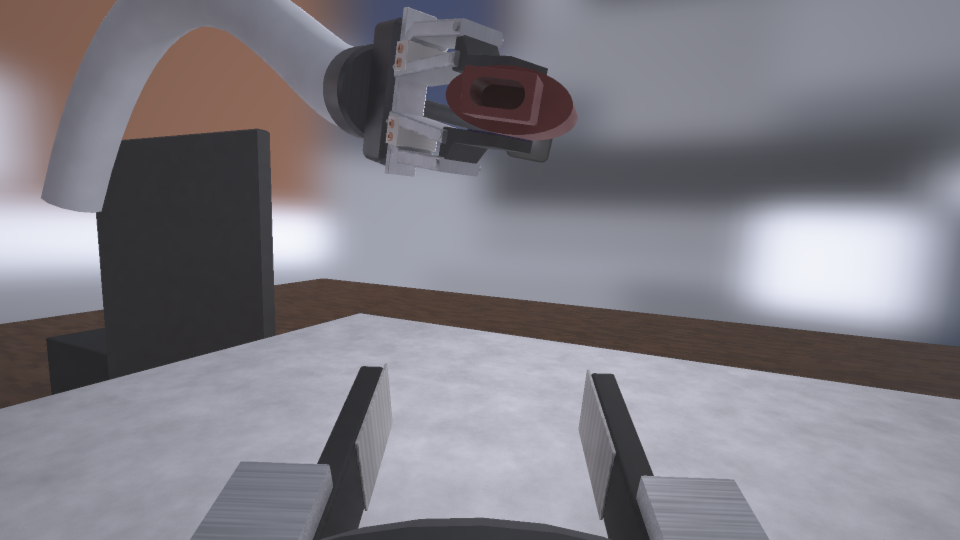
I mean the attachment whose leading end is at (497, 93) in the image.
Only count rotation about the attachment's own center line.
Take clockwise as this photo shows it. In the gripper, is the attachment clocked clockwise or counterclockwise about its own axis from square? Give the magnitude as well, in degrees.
2.5 degrees counterclockwise
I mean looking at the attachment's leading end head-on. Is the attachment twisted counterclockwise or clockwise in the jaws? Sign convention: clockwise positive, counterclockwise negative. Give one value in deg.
-2.5
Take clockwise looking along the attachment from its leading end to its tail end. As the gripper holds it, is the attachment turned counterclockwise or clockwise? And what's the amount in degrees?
2.5 degrees counterclockwise
